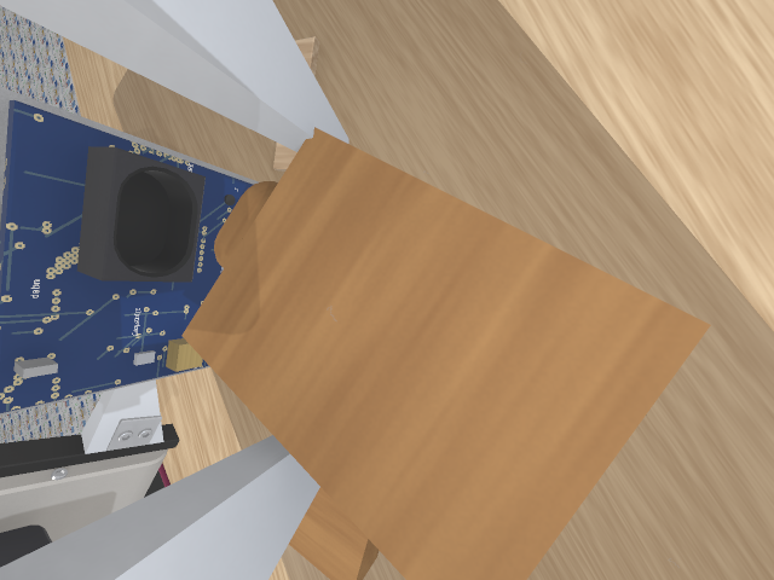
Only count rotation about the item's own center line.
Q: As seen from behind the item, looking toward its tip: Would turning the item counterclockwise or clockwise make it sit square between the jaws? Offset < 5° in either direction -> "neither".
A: counterclockwise
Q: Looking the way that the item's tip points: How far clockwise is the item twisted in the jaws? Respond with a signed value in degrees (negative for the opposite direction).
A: 12
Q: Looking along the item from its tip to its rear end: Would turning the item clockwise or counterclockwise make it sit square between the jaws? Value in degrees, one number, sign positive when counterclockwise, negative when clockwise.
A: -12
